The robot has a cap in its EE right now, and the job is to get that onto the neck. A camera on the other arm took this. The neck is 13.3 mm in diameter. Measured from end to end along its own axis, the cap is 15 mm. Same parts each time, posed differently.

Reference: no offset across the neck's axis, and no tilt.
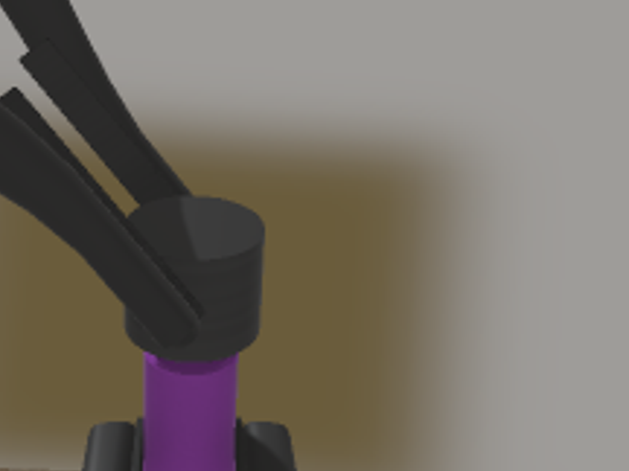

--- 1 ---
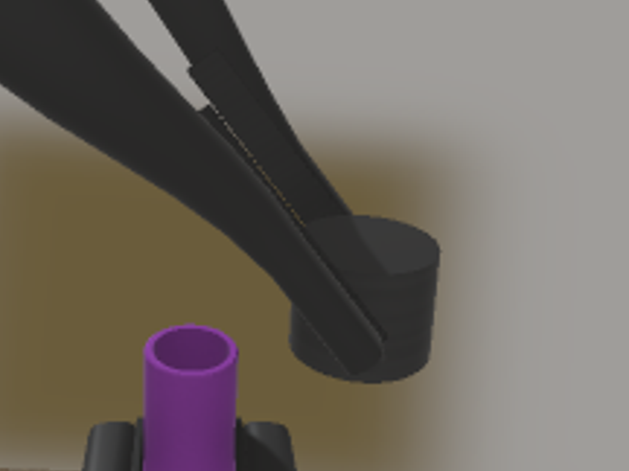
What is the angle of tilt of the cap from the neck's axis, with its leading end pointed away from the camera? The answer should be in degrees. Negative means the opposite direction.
-4
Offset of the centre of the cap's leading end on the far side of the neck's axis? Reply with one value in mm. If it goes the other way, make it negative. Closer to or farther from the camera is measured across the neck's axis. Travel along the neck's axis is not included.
-2.2

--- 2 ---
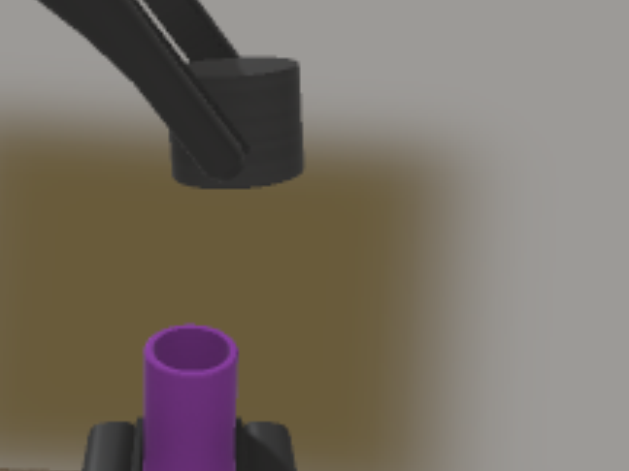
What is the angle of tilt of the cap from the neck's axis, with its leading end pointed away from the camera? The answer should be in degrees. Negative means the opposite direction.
-10
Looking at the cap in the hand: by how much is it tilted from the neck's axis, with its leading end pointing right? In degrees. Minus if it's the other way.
5
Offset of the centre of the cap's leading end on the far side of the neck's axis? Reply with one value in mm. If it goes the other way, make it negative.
11.8

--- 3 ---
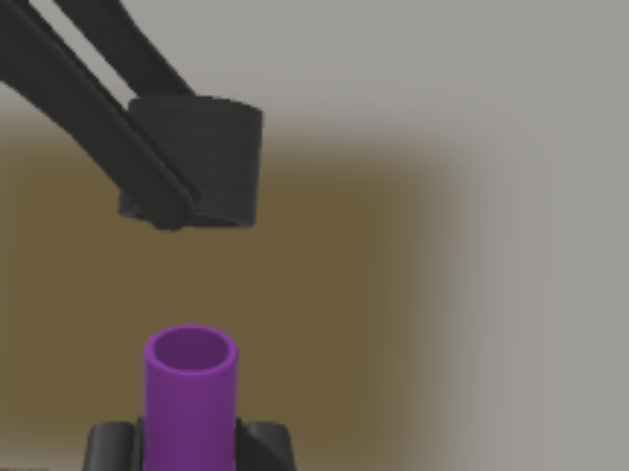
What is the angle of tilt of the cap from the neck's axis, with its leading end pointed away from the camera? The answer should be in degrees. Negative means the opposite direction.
-33
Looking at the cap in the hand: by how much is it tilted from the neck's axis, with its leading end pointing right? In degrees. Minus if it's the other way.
-4
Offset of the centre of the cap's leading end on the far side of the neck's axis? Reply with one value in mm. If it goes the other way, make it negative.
2.4

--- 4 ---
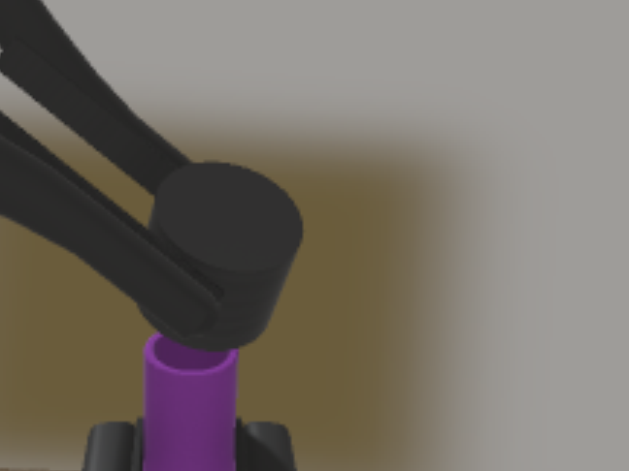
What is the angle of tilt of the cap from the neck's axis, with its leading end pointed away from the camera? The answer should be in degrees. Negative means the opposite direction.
18
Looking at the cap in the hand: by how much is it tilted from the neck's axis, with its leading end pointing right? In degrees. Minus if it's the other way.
-12
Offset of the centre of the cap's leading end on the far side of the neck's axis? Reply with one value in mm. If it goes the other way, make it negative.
-4.7

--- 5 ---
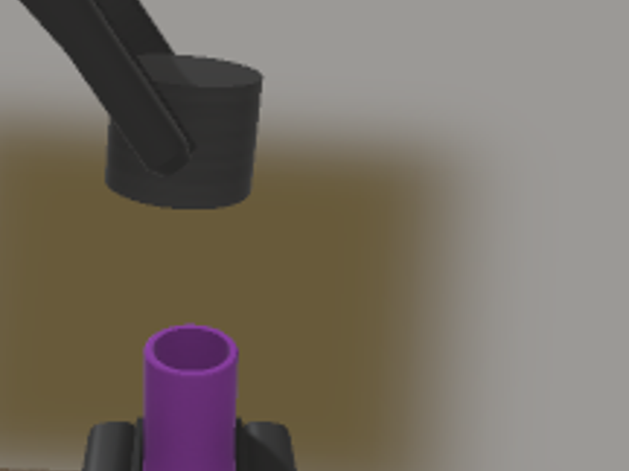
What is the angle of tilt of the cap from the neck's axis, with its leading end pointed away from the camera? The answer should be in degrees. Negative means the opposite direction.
-7
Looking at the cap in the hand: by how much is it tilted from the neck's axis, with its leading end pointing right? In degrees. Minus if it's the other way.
-4
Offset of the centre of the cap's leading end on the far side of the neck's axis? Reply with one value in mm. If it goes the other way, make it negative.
-3.0

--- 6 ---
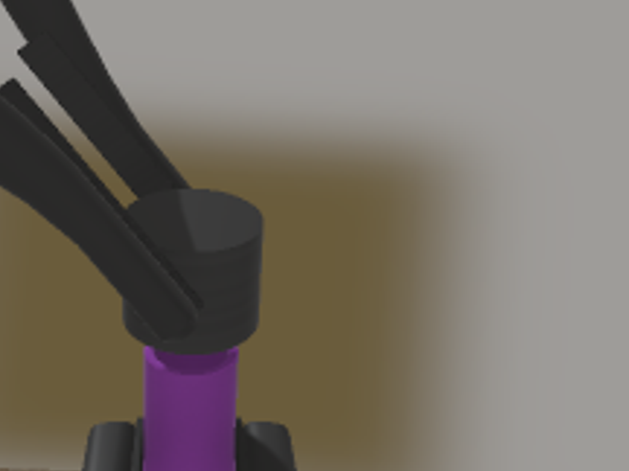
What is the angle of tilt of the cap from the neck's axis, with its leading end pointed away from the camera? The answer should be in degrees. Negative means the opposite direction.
0
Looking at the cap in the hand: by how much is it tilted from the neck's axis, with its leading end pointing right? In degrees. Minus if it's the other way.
0
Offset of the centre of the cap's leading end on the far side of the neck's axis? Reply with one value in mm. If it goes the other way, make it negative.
0.0

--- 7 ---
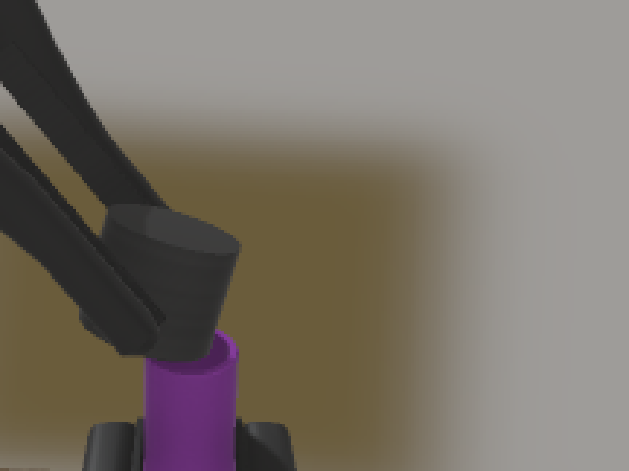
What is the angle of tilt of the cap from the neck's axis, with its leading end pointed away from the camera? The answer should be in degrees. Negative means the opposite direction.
-13
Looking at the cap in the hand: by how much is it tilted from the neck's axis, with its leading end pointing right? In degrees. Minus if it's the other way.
-15
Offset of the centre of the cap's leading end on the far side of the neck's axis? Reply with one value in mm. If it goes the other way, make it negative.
-1.3
